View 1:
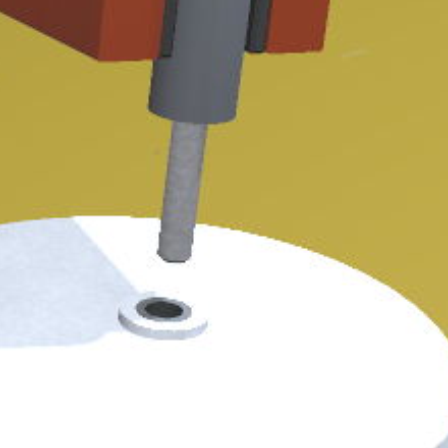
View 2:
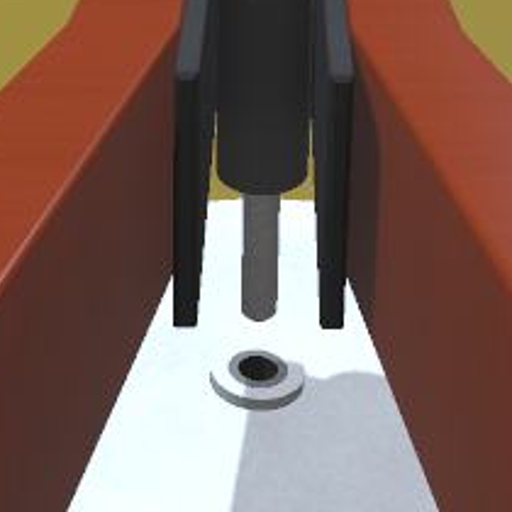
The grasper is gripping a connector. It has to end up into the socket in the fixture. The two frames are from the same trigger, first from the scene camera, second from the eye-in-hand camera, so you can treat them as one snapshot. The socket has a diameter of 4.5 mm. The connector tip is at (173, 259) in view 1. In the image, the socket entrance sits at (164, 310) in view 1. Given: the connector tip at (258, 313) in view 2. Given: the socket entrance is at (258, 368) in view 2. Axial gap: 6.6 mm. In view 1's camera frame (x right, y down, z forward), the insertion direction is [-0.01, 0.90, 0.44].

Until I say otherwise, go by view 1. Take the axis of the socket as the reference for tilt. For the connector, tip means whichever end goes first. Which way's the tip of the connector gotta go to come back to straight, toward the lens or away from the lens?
Away
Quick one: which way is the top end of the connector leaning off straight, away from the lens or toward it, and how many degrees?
Away from the lens, 5°
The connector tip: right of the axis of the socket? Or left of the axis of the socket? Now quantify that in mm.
Right, 0.6 mm
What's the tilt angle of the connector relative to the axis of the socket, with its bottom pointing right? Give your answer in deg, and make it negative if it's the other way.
-1
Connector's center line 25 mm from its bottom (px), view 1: (198, 51)
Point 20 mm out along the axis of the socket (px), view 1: (178, 153)
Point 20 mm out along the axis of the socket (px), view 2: (274, 205)
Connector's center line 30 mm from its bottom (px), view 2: (264, 67)
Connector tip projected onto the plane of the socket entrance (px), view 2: (253, 367)
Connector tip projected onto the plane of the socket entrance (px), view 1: (168, 310)
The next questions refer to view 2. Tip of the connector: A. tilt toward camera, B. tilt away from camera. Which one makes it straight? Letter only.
A
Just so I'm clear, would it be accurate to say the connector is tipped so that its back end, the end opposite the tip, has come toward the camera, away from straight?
Yes
